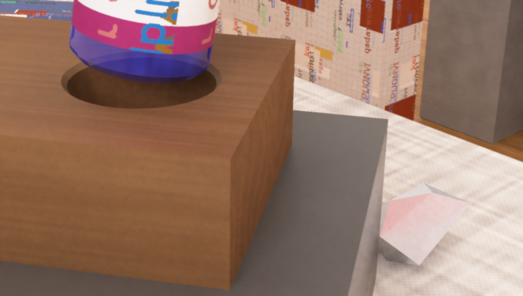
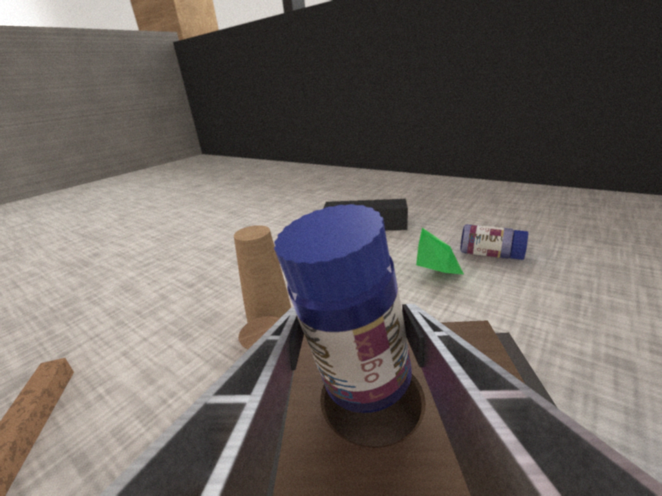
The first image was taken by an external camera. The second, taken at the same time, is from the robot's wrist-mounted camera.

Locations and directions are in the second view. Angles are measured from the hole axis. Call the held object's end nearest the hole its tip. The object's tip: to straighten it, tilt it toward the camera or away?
Toward, by 4.7°.
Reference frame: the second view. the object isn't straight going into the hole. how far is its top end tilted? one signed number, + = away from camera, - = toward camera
-4.7°
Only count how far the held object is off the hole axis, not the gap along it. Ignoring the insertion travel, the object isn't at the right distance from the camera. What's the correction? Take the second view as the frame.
Bring it closer to the camera.
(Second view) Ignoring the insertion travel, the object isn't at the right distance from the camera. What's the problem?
It's too far from the camera.
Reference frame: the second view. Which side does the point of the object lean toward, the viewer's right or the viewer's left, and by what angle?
The viewer's right, 8.3°
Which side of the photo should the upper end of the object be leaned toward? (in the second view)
The right.
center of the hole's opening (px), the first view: (142, 77)
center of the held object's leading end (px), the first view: (138, 61)
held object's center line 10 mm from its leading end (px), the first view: (144, 17)
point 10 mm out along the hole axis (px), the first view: (140, 35)
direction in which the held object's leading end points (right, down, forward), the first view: [-0.18, 0.91, 0.37]
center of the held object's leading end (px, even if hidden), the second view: (367, 374)
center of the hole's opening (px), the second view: (371, 396)
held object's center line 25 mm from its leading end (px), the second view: (353, 324)
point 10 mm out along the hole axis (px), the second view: (370, 376)
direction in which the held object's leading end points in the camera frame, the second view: [0.23, 0.83, 0.51]
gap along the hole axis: 5.7 mm
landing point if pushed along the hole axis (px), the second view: (368, 385)
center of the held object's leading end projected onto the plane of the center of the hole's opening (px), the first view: (139, 85)
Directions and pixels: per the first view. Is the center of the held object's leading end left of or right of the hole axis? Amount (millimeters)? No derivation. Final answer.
0.6 mm left
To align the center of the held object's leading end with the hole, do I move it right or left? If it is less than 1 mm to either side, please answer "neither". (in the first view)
neither
